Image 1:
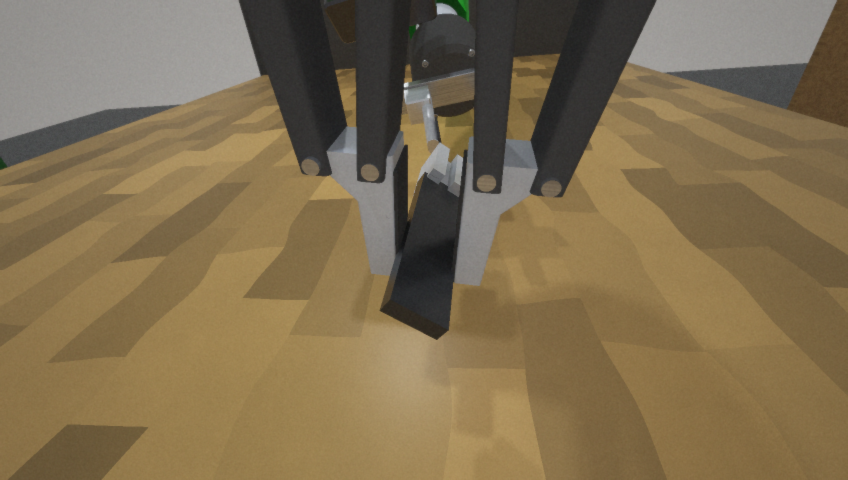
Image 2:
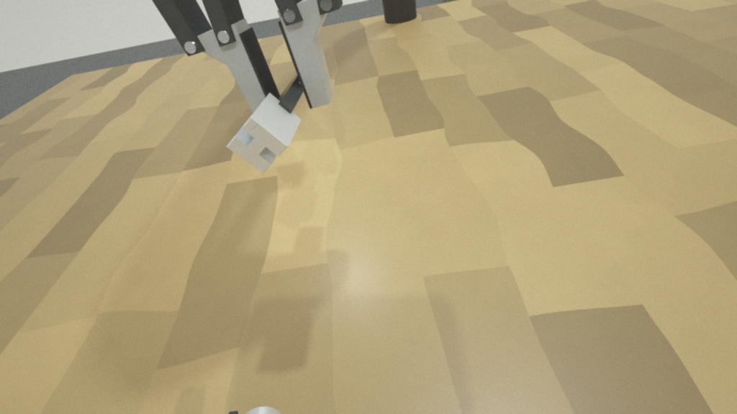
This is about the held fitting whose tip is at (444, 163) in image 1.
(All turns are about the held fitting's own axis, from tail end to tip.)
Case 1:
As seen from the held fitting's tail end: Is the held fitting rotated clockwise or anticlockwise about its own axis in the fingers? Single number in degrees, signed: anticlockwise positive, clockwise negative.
-31
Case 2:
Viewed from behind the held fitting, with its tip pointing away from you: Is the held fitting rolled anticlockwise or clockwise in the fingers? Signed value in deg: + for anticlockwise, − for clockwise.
-31
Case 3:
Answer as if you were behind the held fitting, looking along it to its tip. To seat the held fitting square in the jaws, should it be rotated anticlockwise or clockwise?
anticlockwise
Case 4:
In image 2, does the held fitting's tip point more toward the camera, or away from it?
toward
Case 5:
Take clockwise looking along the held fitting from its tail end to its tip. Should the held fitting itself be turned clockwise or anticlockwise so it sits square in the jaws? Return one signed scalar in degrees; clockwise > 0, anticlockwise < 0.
-31
